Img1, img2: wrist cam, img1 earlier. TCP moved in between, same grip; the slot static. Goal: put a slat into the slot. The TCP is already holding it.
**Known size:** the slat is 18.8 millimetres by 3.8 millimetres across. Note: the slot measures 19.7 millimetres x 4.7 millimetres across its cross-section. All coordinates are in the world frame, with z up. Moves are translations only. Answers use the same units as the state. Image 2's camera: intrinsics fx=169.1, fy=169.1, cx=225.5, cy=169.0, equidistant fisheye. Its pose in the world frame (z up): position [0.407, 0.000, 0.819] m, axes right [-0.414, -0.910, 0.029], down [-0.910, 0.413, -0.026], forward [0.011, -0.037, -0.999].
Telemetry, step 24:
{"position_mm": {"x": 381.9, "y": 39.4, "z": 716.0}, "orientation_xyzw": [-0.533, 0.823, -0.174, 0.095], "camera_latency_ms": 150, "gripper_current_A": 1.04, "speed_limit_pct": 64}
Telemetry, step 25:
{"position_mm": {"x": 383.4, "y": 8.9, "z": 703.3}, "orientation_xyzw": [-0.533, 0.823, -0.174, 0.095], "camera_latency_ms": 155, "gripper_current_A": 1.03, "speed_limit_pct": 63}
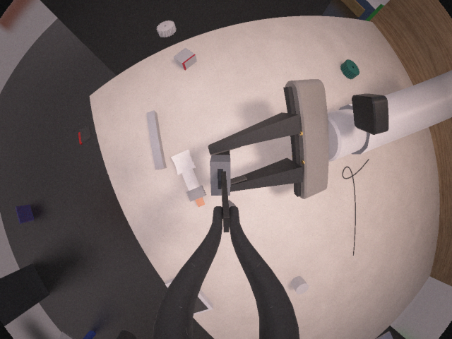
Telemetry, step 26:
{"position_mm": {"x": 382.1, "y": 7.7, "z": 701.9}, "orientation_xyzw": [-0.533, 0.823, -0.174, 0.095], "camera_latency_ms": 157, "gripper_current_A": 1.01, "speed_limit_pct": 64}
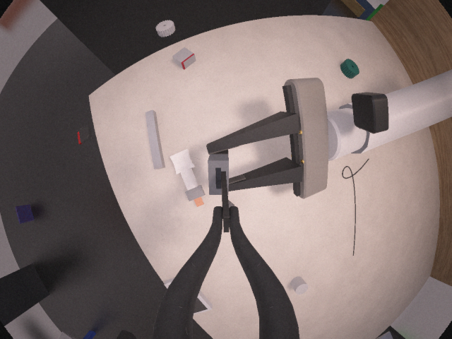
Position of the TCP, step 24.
{"x": 381.9, "y": 39.4, "z": 716.0}
